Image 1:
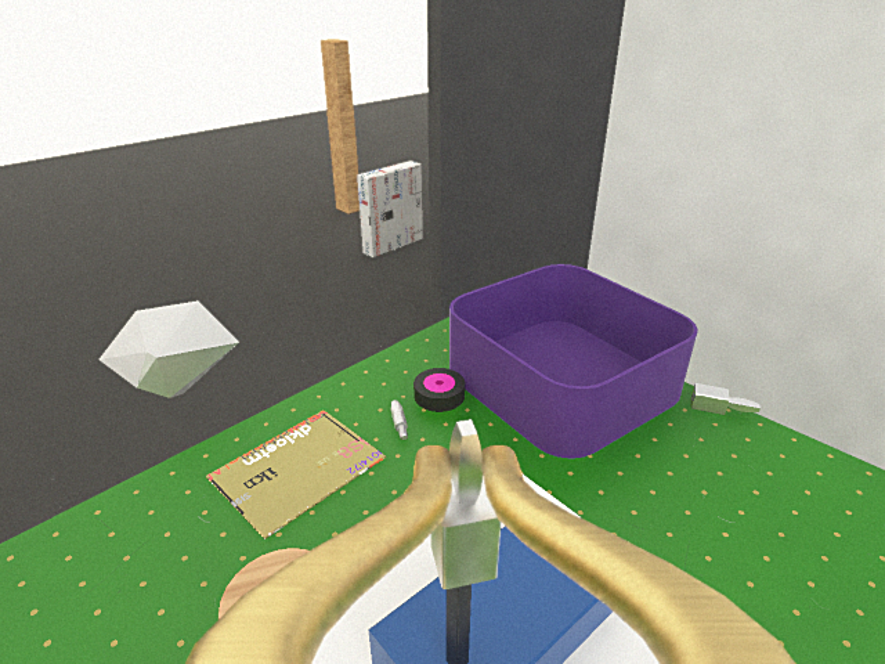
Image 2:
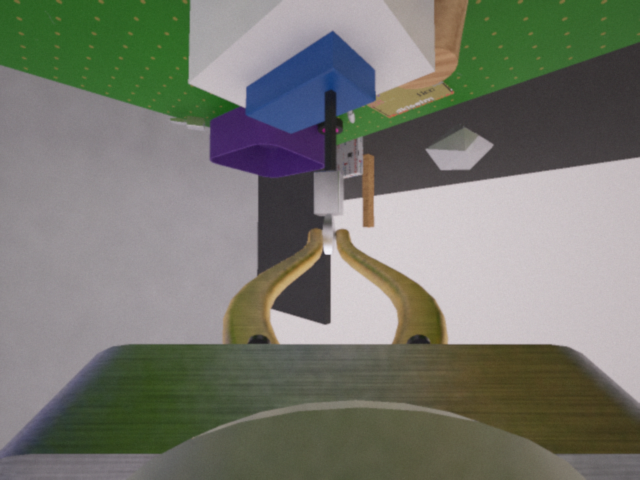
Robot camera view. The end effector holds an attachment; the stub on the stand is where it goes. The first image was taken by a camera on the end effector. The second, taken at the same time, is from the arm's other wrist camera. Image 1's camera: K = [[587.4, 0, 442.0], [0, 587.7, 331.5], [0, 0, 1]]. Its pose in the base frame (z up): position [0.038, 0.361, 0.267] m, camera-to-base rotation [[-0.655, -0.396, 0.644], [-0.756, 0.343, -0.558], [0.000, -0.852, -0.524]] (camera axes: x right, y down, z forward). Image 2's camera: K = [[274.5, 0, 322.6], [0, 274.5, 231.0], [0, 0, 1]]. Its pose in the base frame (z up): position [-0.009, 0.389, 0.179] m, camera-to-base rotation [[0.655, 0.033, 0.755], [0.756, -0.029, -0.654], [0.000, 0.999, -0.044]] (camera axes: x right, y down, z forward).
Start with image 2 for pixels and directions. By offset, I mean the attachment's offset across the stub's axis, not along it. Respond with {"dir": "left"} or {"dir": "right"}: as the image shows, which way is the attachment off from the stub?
{"dir": "left"}
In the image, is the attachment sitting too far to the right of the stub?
No
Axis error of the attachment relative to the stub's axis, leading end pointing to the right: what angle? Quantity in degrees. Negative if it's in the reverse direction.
0
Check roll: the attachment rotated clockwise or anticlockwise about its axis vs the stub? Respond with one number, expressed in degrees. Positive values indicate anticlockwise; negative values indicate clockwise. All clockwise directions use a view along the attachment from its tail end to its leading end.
-27
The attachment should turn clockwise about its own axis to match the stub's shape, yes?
No
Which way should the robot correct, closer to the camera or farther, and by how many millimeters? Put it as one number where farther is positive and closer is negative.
+1.0 mm
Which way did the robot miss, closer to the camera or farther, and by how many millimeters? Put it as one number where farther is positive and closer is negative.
-1.0 mm
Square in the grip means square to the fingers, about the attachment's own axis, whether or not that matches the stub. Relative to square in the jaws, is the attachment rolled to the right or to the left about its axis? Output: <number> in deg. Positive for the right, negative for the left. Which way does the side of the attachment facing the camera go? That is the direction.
-13
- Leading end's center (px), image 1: [463, 560]
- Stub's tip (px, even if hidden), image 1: [459, 562]
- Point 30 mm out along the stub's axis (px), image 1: [461, 477]
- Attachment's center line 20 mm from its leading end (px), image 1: [464, 505]
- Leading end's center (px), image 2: [329, 174]
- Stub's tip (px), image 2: [330, 171]
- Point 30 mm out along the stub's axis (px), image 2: [330, 225]
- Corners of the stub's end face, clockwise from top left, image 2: [324, 171], [331, 169], [337, 171], [330, 172]
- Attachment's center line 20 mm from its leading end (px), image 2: [329, 210]
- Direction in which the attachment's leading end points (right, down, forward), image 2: [0.00, -1.00, 0.04]
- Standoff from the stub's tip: 0.20 cm
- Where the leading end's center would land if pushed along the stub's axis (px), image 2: [329, 170]
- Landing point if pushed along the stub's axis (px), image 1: [462, 566]
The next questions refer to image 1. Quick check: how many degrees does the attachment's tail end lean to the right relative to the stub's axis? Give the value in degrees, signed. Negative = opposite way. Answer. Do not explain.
0
